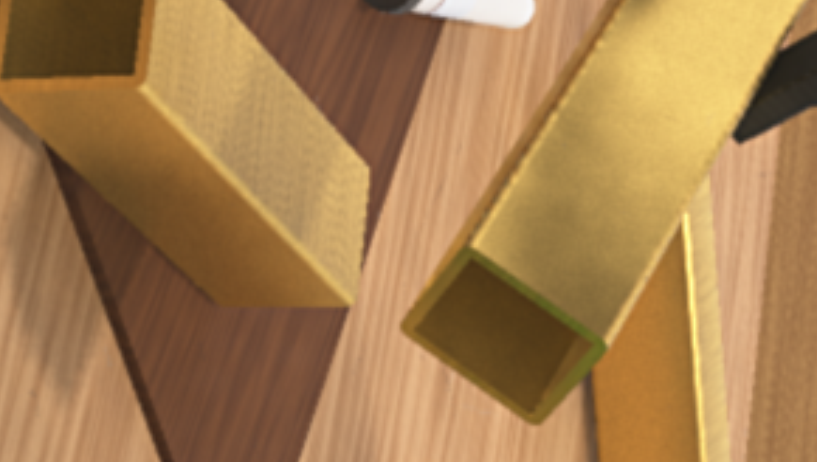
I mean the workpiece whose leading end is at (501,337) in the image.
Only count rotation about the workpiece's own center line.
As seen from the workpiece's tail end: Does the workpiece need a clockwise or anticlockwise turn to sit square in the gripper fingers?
anticlockwise
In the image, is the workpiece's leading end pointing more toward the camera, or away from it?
toward
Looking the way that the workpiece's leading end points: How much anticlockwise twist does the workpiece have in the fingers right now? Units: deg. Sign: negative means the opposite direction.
-15
